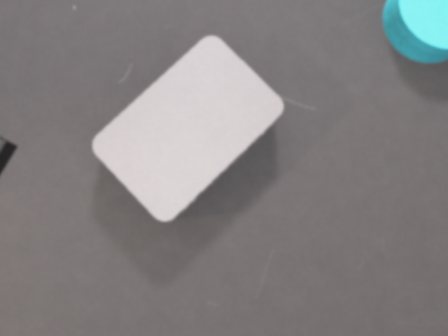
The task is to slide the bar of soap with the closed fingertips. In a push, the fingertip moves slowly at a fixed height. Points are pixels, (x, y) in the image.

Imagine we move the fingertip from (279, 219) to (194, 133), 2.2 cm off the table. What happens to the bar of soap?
It slides along with almost no turn.
